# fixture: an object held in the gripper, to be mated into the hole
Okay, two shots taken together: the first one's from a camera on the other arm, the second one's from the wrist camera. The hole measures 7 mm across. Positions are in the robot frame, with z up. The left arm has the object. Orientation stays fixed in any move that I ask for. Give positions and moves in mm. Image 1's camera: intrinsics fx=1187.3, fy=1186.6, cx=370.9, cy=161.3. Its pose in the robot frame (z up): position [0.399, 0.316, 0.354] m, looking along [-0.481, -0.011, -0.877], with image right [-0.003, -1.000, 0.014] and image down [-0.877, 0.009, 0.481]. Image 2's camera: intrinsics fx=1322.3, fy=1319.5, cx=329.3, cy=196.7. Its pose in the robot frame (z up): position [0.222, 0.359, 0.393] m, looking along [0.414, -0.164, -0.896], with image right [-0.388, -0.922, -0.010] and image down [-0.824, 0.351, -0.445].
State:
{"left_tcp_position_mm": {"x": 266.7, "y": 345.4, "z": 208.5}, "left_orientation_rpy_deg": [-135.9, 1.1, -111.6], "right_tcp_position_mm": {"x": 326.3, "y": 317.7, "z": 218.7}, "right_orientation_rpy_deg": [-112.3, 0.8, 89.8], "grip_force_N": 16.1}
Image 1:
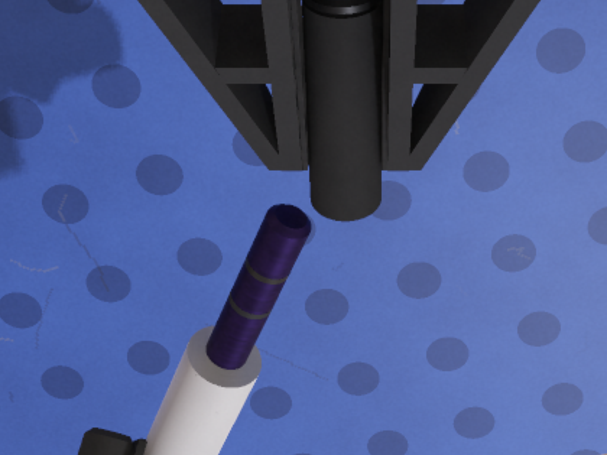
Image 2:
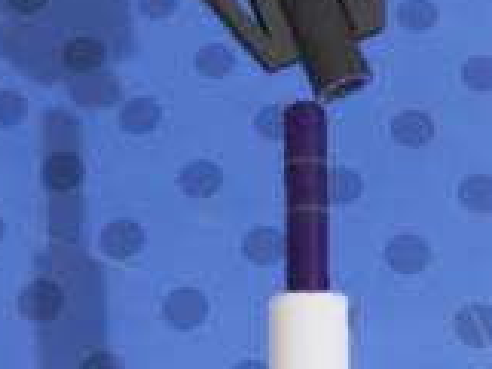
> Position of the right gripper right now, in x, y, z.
{"x": 326.3, "y": 317.7, "z": 218.7}
